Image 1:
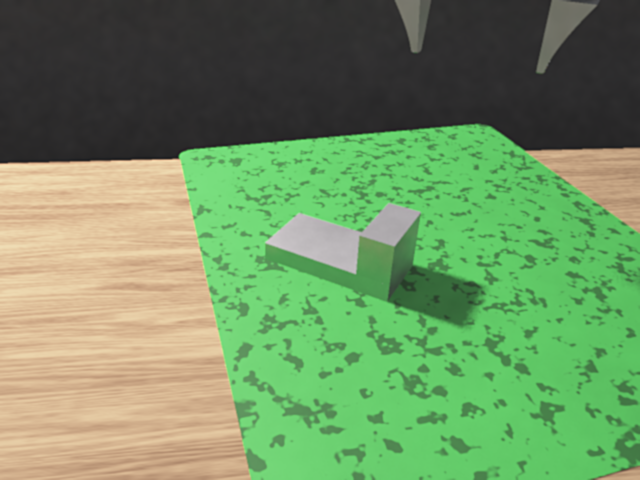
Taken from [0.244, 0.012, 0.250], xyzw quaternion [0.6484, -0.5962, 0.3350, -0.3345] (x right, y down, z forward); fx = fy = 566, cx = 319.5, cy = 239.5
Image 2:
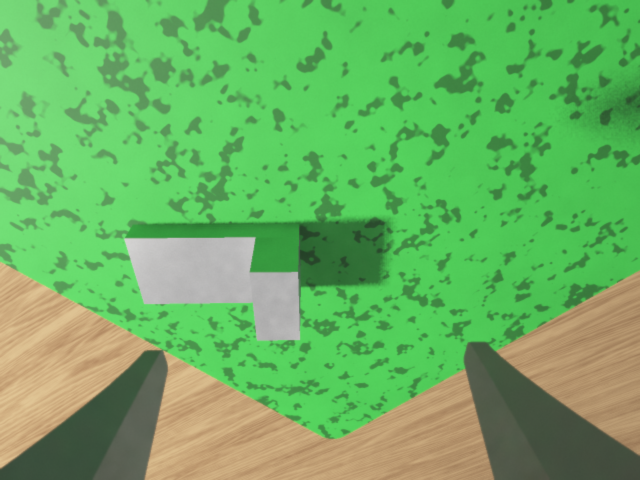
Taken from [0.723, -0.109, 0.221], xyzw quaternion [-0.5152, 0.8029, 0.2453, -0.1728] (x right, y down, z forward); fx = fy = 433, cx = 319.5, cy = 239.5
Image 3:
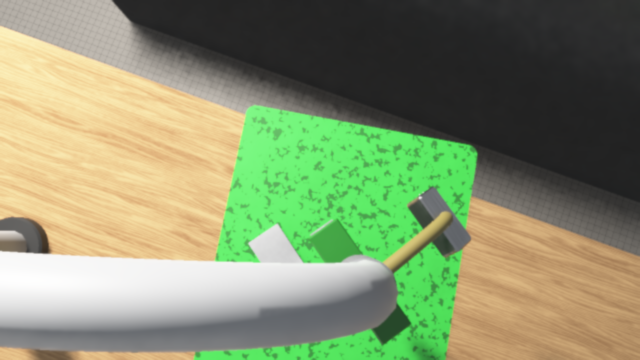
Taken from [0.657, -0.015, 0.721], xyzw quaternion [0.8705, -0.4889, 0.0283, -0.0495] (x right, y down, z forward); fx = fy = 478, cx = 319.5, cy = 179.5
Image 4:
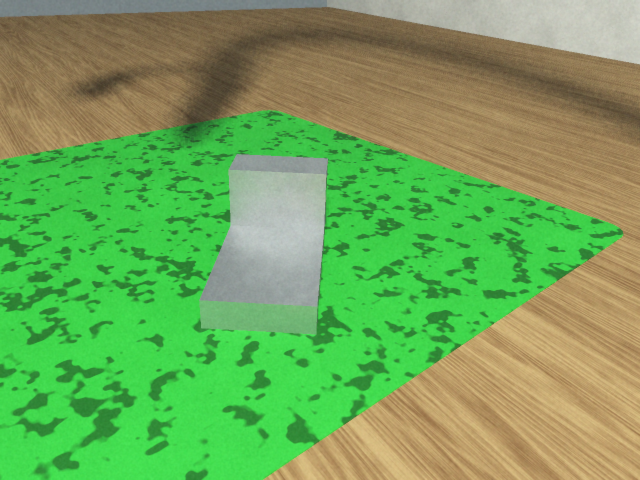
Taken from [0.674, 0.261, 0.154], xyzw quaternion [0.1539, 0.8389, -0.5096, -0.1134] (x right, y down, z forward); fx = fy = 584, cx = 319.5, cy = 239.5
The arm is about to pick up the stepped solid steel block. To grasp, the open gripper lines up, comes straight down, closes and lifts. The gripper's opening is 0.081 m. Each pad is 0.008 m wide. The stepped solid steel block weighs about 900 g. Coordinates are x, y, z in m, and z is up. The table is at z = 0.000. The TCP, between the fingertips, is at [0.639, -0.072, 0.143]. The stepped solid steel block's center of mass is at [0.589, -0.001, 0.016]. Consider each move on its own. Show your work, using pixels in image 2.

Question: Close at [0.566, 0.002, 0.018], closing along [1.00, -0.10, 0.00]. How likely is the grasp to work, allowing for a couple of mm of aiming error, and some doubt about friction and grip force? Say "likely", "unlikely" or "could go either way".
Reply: Open fingertips: [225, 253] and [277, 343]
Their height above the table: 0.018 m
Way in: clear.
The fingers overlap it by 0.028 m from their tips.
They meet a corner or a slope.
That's too steep for friction to hold.
Answer: unlikely

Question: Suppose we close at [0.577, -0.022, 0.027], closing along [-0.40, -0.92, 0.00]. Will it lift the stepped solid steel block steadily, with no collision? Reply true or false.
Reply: Open fingertips: [209, 289] and [346, 285]
Their height above the table: 0.027 m
Way in: clear.
The fingers overlap it by 0.020 m from their tips.
Width at the pads: 0.025 m
Once gripped, the pads press on it head-on.
Weight: about 900 g
Center of mass: [239, 273], 0.024 m horizontally from the middle of where it's gripped
The pads can hold that.
Answer: true

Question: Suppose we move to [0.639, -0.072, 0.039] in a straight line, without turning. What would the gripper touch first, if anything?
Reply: Path of the gripper's tip: [316, 354] to [312, 178]
Height above the table: 0.143 m to 0.039 m
Nothing is in the way.
Answer: Nothing

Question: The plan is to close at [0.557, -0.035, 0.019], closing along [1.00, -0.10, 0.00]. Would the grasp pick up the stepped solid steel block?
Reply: Open fingertips: [289, 243] and [332, 335]
Their height above the table: 0.019 m
Way in: a finger hits the stepped solid steel block at [280, 271].
Answer: No

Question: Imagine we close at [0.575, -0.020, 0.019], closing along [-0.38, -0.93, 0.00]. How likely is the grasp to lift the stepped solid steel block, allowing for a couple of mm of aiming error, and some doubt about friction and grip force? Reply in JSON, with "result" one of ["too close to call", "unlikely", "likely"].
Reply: Open fingertips: [211, 283] and [344, 277]
Their height above the table: 0.019 m
Way in: clear.
The fingers overlap it by 0.028 m from their tips.
Width at the pads: 0.025 m
Once gripped, the pads press on it head-on.
Weight: about 900 g
Center of mass: [239, 273], 0.025 m horizontally from the middle of where it's gripped
The pads can hold that.
Answer: {"result": "likely"}

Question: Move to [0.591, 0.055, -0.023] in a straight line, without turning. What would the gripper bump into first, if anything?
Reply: Path of the gripper's tip: [316, 354] to [176, 262]
Height above the table: 0.143 m to -0.023 m
After 0.125 m, a finger hits the stepped solid steel block at [283, 275].
Answer: The stepped solid steel block
